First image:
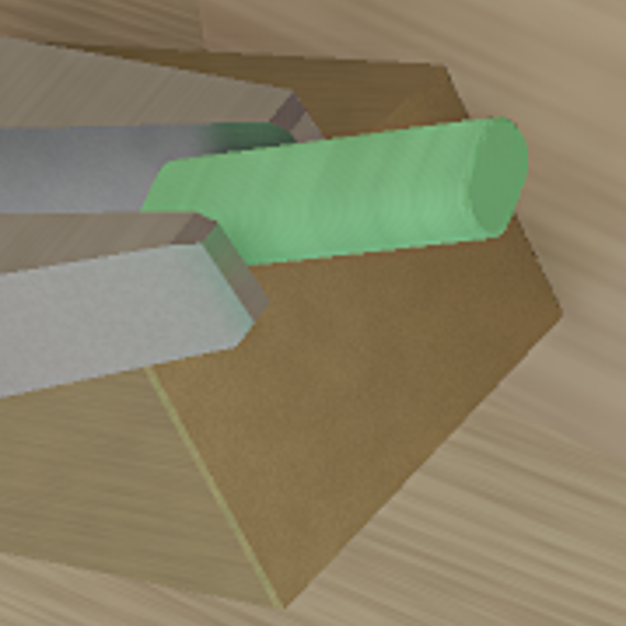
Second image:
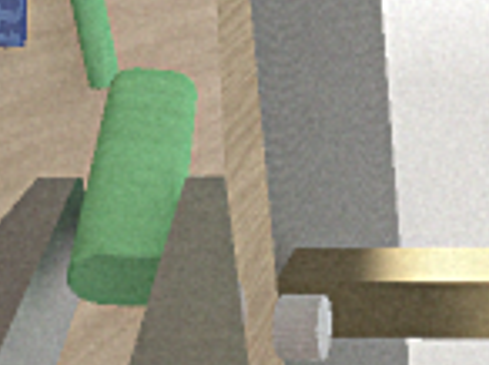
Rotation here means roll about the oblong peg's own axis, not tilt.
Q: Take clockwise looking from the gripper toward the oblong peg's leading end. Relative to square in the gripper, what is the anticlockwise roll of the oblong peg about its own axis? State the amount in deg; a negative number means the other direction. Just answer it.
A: -11
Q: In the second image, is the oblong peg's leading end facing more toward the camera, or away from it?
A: away
